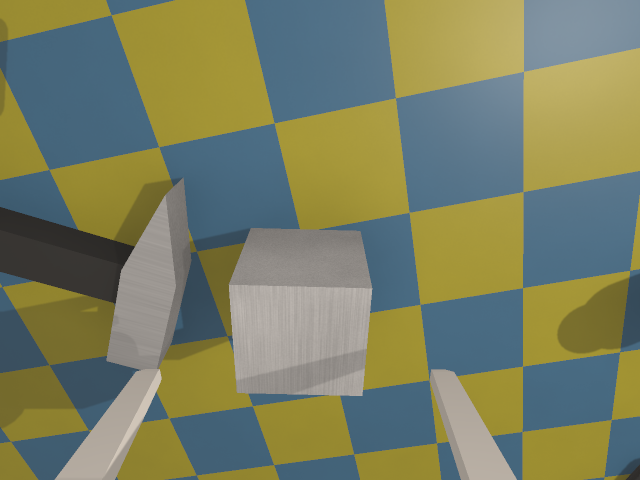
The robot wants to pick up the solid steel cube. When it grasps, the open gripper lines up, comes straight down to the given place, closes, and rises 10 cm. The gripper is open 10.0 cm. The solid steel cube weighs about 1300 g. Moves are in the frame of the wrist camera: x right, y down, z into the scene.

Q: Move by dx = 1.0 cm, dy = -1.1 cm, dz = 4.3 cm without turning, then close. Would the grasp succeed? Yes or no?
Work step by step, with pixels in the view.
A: Open fingertips: (217, 321) and (428, 322)
Their height above the table: 3.2 cm
Way in: clear.
The fingers overlap it by 2.4 cm from their tips.
Width at the pads: 5.5 cm
Once gripped, the pads press on it head-on.
Weight: about 1300 g
Center of mass: (302, 306), 0.6 cm horizontally from the middle of where it's gripped
The pads can hold that.
Answer: Yes
